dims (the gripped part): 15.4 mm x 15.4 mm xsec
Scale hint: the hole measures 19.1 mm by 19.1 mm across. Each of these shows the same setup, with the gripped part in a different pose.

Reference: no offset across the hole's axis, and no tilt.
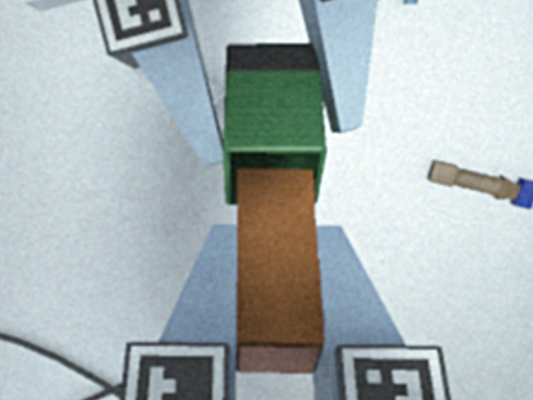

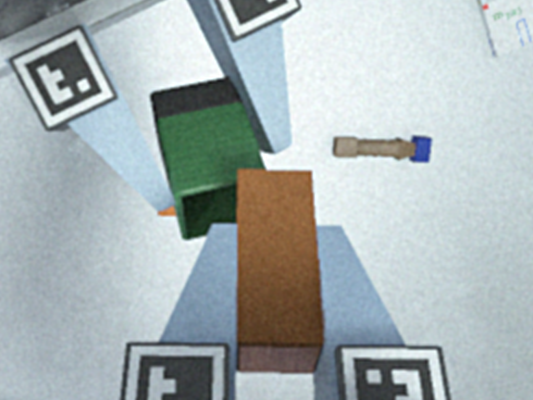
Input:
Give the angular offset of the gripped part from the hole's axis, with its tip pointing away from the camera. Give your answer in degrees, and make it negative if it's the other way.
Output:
4

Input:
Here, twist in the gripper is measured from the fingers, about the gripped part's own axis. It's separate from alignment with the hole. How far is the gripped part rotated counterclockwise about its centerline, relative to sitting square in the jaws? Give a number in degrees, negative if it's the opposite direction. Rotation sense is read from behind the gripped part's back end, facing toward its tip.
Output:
0

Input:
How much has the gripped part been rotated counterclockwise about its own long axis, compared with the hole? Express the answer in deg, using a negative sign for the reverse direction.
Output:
0

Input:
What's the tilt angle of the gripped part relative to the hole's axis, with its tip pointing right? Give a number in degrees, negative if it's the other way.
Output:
15

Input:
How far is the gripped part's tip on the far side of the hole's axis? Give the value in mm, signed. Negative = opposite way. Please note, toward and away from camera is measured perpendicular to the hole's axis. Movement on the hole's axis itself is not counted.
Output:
-10

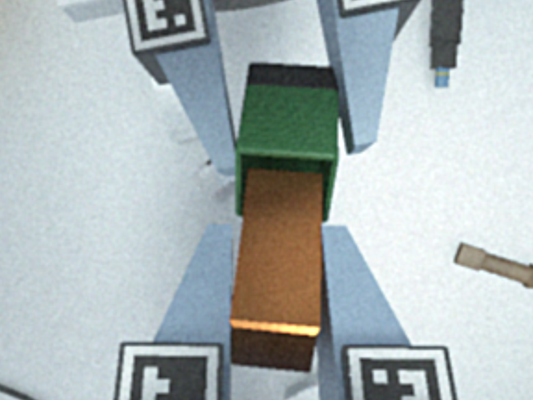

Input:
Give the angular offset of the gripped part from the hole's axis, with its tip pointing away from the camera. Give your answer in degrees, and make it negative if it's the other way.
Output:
0

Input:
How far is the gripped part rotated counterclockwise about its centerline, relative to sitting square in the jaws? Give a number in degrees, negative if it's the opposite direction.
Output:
0

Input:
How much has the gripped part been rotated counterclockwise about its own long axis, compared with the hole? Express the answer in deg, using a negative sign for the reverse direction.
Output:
0

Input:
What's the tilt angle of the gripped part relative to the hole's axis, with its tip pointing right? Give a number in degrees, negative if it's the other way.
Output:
0

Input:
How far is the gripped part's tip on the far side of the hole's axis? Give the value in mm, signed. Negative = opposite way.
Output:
1

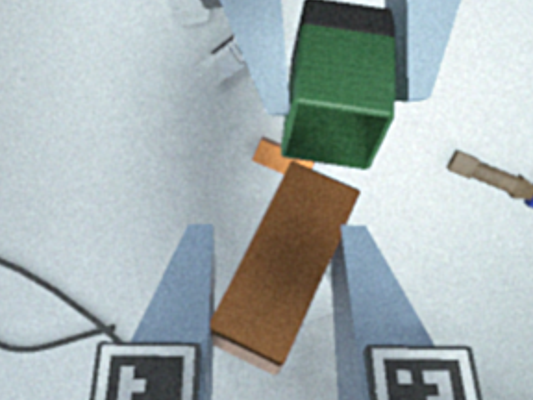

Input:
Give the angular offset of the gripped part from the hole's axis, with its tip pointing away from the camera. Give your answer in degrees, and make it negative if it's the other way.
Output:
-6

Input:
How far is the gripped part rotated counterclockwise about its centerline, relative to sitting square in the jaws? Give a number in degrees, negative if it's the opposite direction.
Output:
-1

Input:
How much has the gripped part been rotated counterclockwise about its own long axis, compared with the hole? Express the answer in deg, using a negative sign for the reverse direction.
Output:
2

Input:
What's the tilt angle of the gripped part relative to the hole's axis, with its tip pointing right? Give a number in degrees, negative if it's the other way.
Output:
19

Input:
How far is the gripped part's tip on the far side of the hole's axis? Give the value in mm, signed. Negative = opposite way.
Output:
0

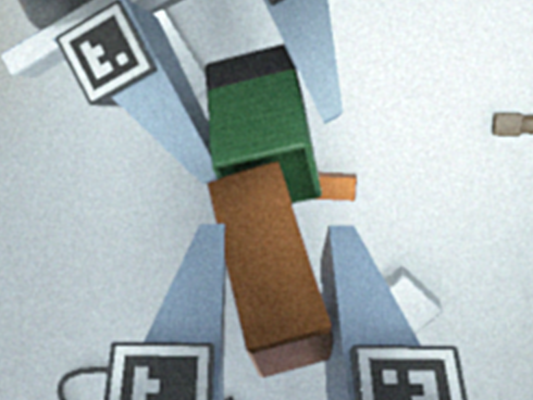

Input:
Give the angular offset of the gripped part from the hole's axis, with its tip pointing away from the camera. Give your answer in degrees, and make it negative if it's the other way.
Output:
0

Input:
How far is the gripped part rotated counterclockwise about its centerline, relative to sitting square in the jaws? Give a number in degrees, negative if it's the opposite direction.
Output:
11

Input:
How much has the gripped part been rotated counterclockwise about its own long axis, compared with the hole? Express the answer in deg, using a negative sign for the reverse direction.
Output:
-4

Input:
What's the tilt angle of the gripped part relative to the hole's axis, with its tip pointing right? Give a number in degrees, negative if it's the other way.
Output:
-8

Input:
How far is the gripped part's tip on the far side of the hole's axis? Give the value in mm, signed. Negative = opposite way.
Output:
-4

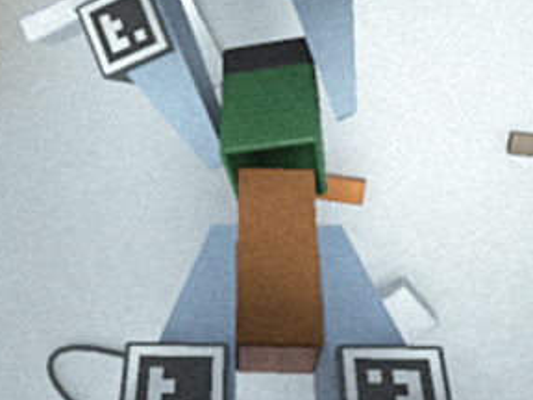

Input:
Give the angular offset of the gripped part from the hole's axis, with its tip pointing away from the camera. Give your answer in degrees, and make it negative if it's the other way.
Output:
0

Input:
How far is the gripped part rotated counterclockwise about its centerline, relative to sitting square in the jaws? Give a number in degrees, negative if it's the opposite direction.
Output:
0

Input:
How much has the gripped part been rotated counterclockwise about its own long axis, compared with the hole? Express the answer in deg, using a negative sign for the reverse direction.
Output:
-12

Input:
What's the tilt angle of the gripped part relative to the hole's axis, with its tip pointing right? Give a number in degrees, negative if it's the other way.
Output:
1

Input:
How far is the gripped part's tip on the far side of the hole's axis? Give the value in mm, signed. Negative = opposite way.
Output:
-2

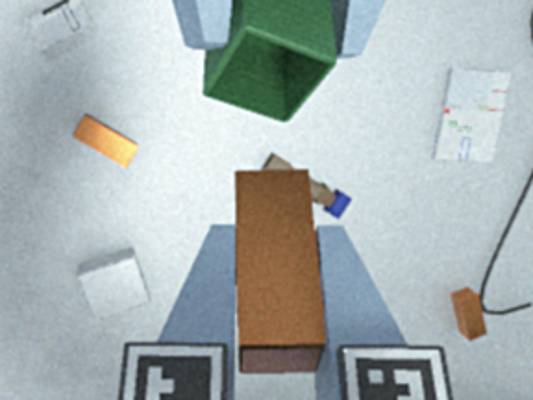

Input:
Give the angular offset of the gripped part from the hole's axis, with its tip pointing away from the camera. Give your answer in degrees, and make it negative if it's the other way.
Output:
-1

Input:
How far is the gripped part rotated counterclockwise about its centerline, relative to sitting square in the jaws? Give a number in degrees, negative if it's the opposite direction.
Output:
0

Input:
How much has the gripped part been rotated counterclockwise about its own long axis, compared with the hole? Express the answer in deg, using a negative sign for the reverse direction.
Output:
26

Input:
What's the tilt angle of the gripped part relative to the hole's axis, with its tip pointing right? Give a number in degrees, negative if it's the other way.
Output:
-2

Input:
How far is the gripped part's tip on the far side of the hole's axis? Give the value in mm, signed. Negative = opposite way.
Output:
16

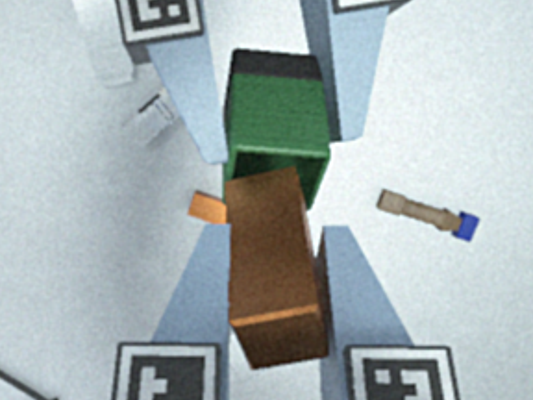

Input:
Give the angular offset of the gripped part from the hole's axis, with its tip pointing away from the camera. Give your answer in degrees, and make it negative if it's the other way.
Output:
12

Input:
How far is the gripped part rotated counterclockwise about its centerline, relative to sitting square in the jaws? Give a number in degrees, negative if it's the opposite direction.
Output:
15

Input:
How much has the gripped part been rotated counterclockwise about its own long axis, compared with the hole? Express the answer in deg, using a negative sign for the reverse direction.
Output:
22

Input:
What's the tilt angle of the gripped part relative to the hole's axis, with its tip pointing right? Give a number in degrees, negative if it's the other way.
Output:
-3

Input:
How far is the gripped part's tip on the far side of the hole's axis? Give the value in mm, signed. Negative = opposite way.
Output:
1
